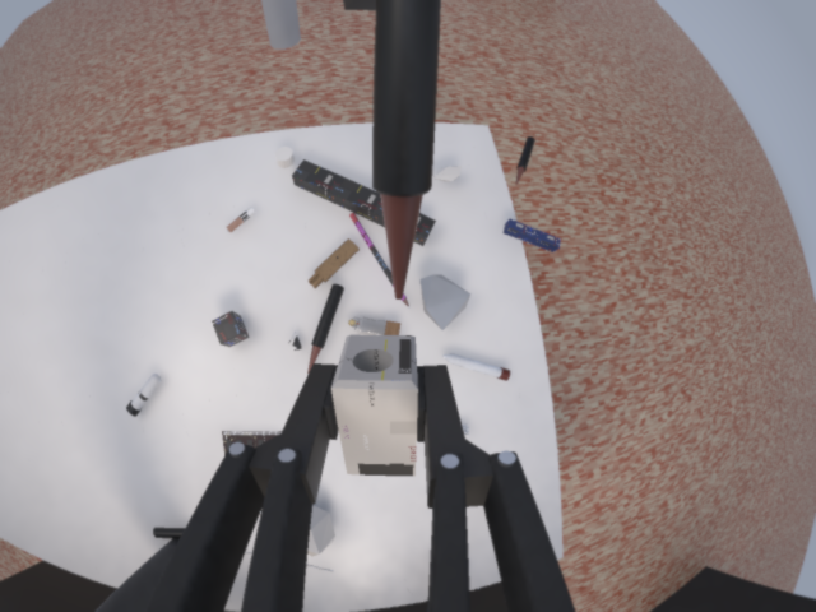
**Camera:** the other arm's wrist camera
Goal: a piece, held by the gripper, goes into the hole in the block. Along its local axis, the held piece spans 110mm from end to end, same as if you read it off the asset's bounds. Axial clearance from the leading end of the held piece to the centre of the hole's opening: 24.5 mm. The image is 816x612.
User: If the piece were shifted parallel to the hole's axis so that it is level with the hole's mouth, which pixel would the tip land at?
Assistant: (399, 363)
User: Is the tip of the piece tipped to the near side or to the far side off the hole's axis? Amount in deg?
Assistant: 7.1° to the far side
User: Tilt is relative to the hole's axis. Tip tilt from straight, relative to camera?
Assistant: 7.1° away from the camera.
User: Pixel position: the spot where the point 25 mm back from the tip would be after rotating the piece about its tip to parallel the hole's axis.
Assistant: (398, 215)
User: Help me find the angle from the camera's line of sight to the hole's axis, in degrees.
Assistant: 55.2
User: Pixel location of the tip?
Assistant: (398, 297)
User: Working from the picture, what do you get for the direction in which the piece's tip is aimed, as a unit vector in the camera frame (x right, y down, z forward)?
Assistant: [-0.03, 0.86, 0.51]
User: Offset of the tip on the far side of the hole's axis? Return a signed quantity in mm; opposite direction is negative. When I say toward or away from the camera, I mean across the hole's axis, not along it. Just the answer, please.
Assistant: -2.7
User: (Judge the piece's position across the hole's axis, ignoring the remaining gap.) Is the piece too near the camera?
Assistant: Yes
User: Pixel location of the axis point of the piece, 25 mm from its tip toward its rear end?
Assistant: (401, 218)
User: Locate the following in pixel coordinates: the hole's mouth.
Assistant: (373, 360)
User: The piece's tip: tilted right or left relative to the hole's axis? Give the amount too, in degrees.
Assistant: 1.4° left
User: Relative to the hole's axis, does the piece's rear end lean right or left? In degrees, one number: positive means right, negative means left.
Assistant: 1.4
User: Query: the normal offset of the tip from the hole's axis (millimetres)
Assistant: 9.4
